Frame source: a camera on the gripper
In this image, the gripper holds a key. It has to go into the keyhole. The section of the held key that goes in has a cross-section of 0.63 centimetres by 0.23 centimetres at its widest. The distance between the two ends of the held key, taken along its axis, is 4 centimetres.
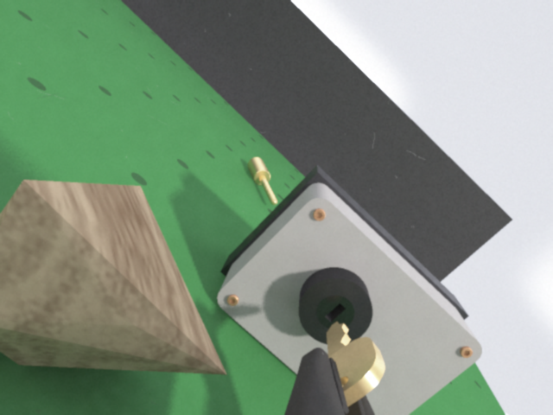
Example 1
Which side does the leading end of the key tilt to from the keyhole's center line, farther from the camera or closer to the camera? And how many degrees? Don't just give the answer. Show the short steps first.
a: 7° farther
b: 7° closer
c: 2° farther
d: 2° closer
If it were straight, the key would be seen about 29° from end-on
It's seen about 22° from end-on
Its tail end leans 29 - 22 = 7° closer to the camera, so its leading end points farther from the camera
=> a

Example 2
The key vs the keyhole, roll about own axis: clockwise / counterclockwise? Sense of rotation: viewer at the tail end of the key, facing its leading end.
clockwise

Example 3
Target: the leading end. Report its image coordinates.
(336,326)

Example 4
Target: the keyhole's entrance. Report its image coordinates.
(335,312)

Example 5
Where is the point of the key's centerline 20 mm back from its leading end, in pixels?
(341,356)

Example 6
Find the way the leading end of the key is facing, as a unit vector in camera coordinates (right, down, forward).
[0.08, -0.12, 0.99]

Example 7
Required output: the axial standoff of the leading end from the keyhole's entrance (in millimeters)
9.9

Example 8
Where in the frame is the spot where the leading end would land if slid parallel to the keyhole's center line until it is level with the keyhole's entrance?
(335,310)

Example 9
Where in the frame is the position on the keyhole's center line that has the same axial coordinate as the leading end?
(337,328)
